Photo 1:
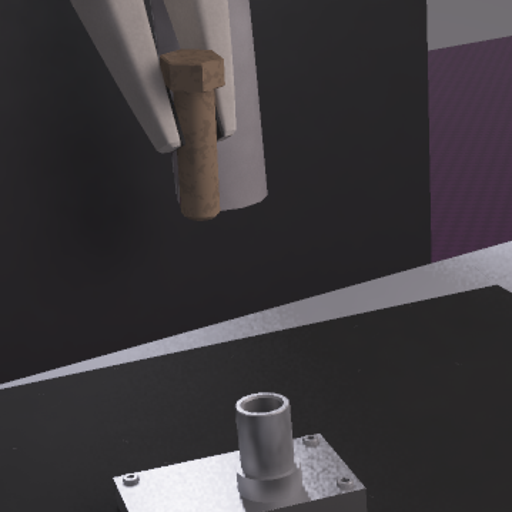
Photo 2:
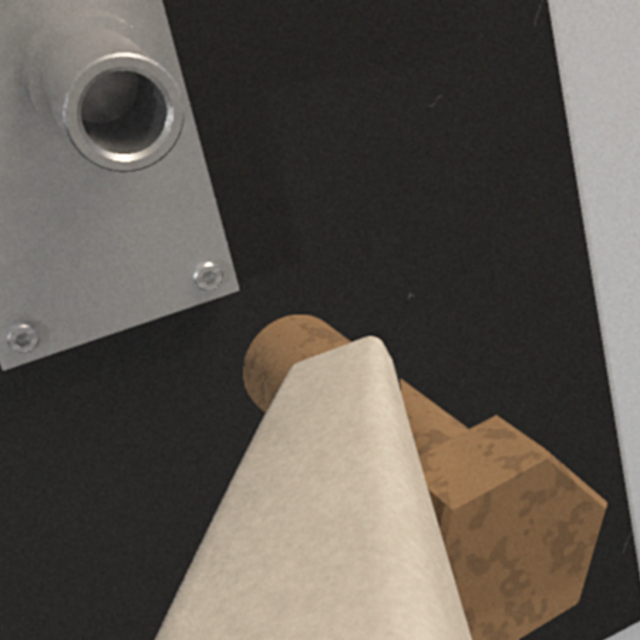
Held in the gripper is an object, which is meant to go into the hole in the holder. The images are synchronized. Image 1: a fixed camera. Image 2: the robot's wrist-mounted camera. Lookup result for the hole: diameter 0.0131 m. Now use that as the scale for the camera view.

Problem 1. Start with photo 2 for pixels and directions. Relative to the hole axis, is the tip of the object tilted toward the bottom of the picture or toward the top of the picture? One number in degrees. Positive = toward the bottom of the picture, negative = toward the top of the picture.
3
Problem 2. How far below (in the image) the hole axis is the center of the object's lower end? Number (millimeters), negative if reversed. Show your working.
Tip at (287, 360), hole at (125, 114)
Gap along the axis ≈ 66.2 mm
Pushed straight in, it lands at (155, 194)
Its miss has a component of 82.6 px toward the bottom of the picture
Scale that way ≈ 6.24 px/mm
Offset = 82.6 / 6.24 = 13.2 mm
Final answer: 13.2
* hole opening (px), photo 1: (262, 403)
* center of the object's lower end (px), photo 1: (200, 215)
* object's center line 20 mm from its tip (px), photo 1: (197, 150)
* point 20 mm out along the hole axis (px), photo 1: (256, 348)
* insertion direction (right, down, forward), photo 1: [0.05, 0.86, 0.51]
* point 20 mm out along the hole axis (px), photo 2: (154, 146)
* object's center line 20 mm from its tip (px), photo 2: (367, 429)
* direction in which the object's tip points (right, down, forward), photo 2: [-0.48, -0.32, 0.82]
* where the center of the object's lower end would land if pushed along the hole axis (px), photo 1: (223, 412)
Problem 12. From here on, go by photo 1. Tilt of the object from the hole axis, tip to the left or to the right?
left
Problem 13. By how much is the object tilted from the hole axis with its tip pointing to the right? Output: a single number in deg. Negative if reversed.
-3
